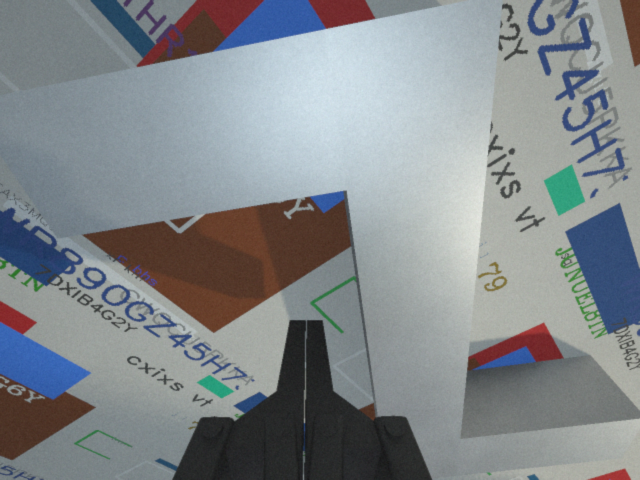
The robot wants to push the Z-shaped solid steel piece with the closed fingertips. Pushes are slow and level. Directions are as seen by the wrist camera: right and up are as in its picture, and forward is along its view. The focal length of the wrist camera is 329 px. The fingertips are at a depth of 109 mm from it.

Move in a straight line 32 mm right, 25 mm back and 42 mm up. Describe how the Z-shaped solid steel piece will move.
It slides, and turns clockwise by about 15° (seen from above).

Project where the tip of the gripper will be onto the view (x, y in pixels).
(427, 201)

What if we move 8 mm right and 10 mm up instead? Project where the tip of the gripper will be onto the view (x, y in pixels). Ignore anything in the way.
(329, 307)
